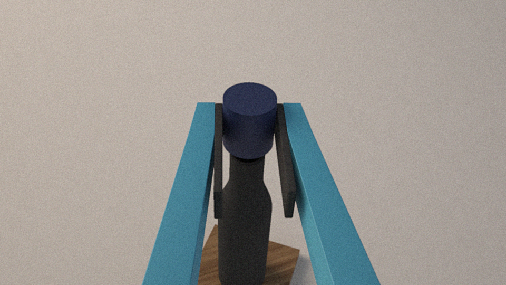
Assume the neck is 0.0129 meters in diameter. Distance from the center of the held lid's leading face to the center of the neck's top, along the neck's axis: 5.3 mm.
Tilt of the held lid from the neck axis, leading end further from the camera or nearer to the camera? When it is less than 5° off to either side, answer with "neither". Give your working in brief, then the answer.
If it were straight, the held lid would be seen about 48° from end-on
It's seen about 48° from end-on
Its top leans 48 - 48 = 0°
So: neither
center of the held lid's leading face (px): (248, 141)
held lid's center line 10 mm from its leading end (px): (249, 119)
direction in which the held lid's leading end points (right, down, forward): [-0.04, 0.74, 0.68]
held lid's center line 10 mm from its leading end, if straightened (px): (249, 119)
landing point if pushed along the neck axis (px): (247, 152)
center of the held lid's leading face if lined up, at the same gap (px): (248, 141)
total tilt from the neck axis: 0°
